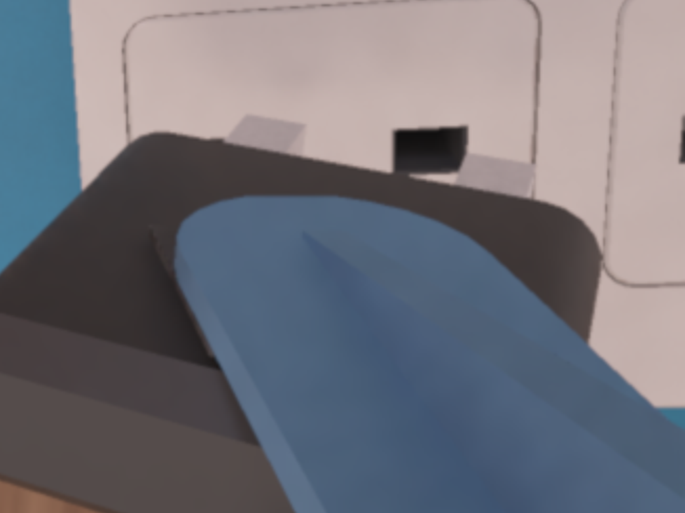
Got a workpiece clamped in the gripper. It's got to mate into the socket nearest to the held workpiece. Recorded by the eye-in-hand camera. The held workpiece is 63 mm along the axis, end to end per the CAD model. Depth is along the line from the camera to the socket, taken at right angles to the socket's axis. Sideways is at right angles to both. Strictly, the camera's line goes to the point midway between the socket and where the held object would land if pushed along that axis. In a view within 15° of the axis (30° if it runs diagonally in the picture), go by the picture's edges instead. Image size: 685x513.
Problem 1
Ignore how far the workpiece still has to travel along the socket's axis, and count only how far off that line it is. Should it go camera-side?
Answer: No.
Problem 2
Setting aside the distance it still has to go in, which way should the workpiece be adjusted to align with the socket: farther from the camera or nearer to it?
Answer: Farther
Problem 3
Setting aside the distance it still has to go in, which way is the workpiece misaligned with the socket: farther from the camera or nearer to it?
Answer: Nearer
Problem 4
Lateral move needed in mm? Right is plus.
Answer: -5.2 mm
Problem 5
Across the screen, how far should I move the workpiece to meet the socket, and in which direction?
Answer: 5.2 mm to the left
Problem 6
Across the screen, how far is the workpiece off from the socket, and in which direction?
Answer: 5.2 mm to the right
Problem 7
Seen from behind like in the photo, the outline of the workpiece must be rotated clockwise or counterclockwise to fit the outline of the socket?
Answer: counterclockwise
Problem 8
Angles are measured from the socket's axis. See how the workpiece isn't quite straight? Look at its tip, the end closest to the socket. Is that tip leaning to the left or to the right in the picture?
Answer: Right
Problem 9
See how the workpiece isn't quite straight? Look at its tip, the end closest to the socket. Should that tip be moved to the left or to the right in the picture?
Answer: Left
